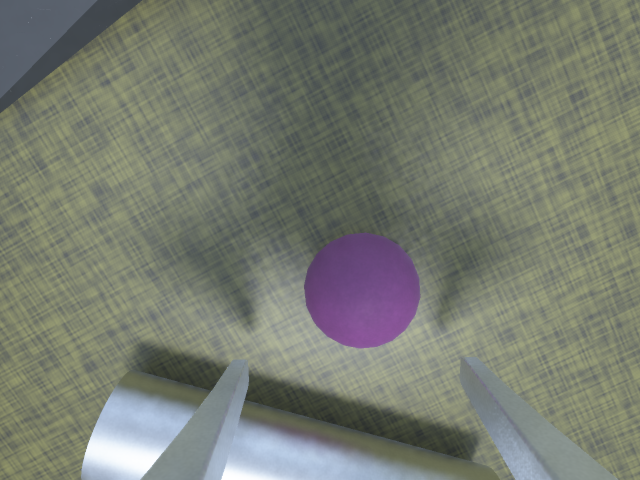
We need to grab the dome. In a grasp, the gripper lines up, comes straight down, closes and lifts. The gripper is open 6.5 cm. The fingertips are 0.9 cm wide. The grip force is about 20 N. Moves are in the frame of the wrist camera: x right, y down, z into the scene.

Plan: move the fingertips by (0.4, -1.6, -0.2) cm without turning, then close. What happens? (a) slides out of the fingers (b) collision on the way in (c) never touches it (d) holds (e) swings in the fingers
c
